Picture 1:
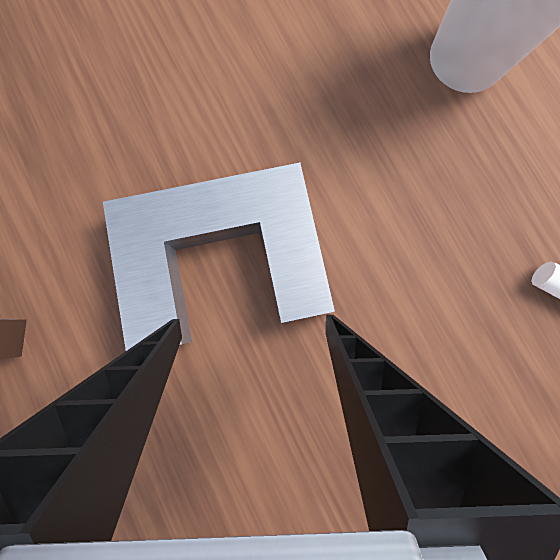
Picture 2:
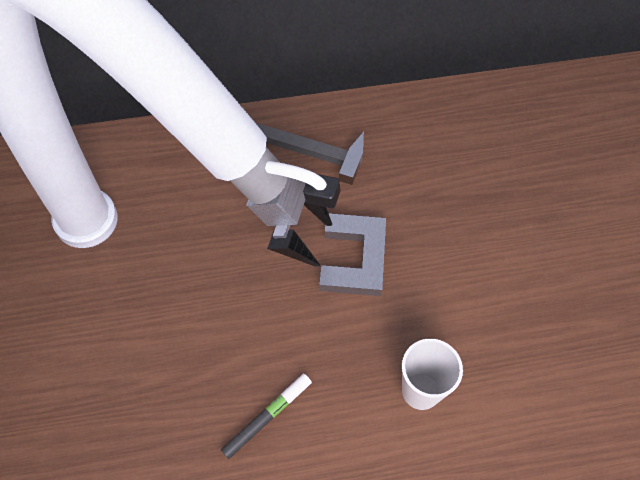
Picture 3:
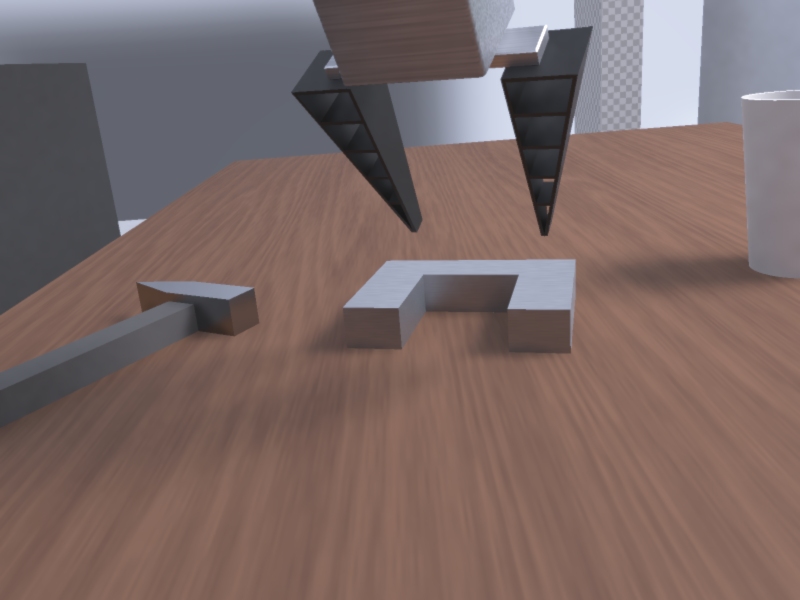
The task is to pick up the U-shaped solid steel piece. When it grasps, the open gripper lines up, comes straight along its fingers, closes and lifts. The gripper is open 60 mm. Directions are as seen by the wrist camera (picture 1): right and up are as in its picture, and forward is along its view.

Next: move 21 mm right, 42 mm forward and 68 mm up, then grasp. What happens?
The fingers miss it, and close on air.

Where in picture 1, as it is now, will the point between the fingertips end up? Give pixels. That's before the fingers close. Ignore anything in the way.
(298, 189)
